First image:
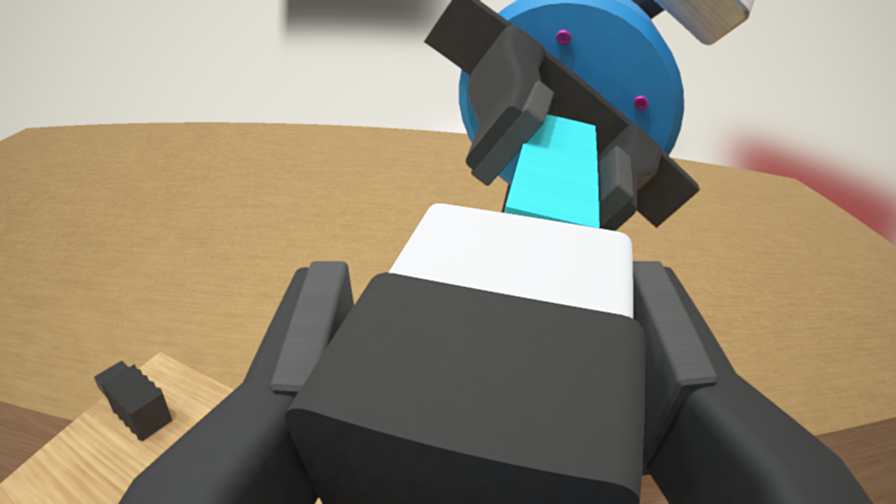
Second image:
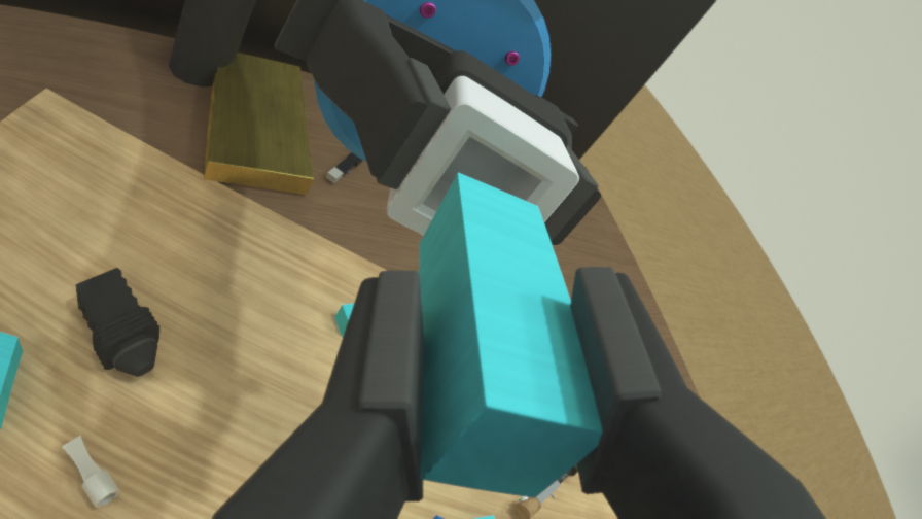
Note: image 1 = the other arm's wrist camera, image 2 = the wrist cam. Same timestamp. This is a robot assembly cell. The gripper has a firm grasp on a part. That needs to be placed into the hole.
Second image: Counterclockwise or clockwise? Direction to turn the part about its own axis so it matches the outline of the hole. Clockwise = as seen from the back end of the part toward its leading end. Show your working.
Across its leading end, its midline runs from (437, 209) to (515, 239)
Matched to the hole, that would run from (440, 204) to (513, 243)
So it's rolled about 7° counterclockwise
So: clockwise
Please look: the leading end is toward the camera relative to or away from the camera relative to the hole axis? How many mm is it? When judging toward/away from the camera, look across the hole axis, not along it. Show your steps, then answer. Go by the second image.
The second image: leading end at (477, 224), hole at (482, 195)
The first image: leading end at (542, 254), hole at (520, 297)
Let g be the gap along the axis, d the offset away from the second image's camera, and s the offset to the right in the second image
s ≈ -1.6 mm
In the second image it looks 5.6 mm out along the axis: 0.48 g + 0.88 d + 0.01 s = 5.6
In the first image it looks 9.0 mm out along the axis: 0.65 g - 0.63 d + 0.41 s = 9.0
Solving: g = 13.8 mm, d = -1.1 mm
So: toward, 1.1 mm
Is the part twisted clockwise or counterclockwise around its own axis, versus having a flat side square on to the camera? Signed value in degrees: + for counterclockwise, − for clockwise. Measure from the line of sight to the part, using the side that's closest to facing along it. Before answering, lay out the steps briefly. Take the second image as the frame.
Across its leading end, its midline runs from (437, 209) to (515, 239)
Square to the camera, that would run from (434, 231) to (521, 217)
So it's rolled about 35° clockwise
So: -35
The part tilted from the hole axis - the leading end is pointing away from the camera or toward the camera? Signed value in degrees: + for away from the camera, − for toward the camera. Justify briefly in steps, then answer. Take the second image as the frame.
If it were straight, the part would be seen about 32° from end-on
It's seen about 34° from end-on
Its back end leans 34 - 32 = 2° away from the camera, so its leading end points toward the camera
So: -2
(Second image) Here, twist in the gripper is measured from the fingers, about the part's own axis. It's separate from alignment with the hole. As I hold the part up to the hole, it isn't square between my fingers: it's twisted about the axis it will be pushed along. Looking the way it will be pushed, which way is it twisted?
Clockwise
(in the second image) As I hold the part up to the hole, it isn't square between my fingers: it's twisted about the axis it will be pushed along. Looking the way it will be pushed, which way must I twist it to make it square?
Counterclockwise
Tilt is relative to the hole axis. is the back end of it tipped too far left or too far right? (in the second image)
right
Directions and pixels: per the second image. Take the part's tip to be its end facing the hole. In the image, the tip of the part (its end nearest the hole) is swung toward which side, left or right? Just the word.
left
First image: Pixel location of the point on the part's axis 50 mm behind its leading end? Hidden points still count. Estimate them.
(556, 150)
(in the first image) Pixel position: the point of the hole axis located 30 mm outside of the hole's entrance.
(543, 210)
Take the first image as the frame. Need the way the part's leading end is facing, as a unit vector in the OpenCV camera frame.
[-0.24, 0.57, -0.79]
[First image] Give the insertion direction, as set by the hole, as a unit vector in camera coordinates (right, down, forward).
[-0.28, 0.56, -0.78]
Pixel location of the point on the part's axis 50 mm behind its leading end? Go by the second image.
(511, 441)
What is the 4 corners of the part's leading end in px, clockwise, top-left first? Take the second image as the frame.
(457, 172), (537, 206), (495, 270), (419, 243)
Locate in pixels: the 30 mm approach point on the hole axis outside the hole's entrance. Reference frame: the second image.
(492, 278)
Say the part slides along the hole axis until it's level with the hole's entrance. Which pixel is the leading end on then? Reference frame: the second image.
(474, 191)
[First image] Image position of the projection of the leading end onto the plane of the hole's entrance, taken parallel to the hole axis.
(531, 299)
